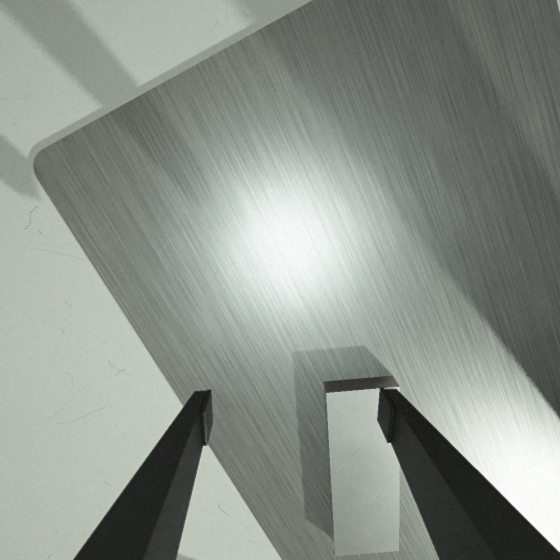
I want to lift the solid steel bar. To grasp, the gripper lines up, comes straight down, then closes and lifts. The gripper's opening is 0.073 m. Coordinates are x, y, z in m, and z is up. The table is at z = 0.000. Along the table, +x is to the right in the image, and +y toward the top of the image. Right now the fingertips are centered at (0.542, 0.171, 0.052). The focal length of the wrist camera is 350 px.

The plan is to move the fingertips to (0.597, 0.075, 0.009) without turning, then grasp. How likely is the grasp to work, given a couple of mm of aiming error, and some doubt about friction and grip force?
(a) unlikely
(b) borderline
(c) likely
b

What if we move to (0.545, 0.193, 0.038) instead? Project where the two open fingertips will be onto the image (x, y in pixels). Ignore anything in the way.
(221, 346) and (378, 345)

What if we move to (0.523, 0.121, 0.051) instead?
(177, 495) and (329, 493)
